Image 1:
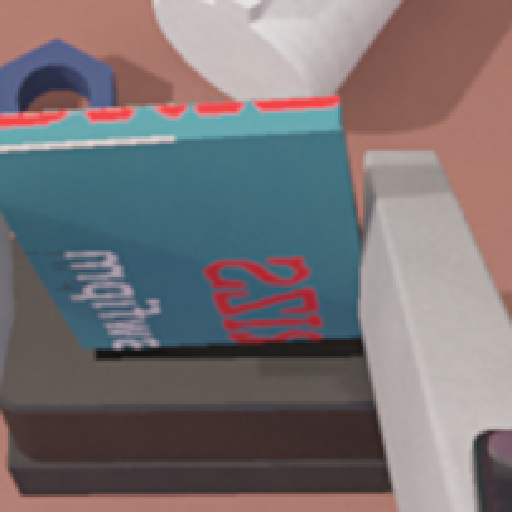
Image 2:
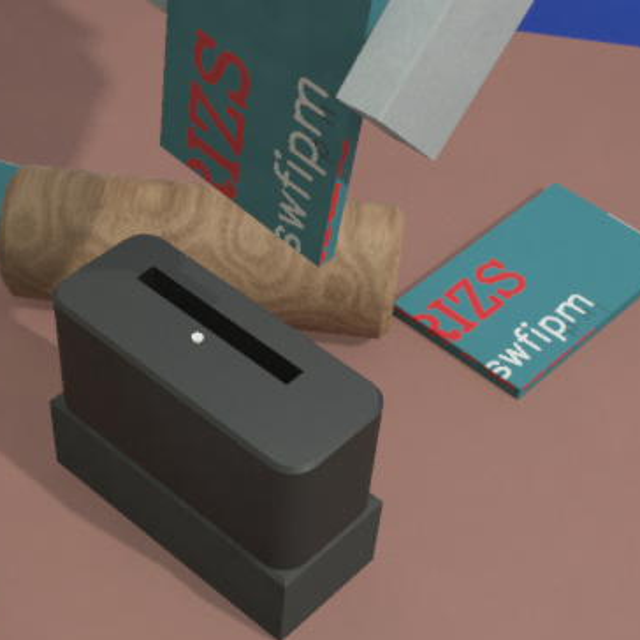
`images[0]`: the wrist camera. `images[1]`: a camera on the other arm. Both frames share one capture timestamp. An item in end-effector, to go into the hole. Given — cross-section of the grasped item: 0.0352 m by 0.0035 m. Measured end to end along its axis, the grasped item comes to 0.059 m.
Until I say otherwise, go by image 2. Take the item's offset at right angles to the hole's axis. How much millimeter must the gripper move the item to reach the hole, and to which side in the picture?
3.9 mm to the left
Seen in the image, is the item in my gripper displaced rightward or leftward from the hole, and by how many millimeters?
Rightward, 3.9 mm
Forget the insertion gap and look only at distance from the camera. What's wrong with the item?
Too far from the camera.
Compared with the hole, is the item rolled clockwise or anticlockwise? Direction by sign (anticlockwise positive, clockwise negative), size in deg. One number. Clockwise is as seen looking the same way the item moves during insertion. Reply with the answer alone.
0.0
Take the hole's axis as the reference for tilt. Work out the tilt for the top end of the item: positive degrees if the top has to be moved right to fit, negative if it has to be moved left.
-3.8°
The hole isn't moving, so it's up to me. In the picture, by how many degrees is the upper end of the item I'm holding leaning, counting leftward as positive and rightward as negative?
-3.8°
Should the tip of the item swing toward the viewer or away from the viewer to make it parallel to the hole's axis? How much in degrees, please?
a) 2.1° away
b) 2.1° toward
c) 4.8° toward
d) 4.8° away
c
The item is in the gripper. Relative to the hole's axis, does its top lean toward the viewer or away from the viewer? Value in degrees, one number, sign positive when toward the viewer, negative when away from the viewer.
4.8
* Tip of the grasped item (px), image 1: (227, 329)
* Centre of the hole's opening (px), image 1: (230, 342)
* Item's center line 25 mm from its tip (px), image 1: (199, 254)
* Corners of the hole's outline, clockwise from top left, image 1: (95, 328), (365, 325), (367, 357), (94, 360)
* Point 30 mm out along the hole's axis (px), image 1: (226, 265)
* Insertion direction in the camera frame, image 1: [0.04, 0.47, 0.88]
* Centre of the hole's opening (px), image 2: (217, 323)
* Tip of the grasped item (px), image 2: (244, 200)
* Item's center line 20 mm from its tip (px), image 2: (257, 102)
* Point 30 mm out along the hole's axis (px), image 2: (220, 183)
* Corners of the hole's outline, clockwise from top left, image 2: (135, 278), (153, 265), (304, 371), (286, 385)
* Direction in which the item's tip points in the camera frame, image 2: [-0.08, 0.53, 0.85]
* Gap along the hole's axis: 23.4 mm
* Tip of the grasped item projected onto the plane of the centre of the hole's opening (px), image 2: (240, 307)
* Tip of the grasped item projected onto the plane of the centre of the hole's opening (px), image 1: (230, 384)
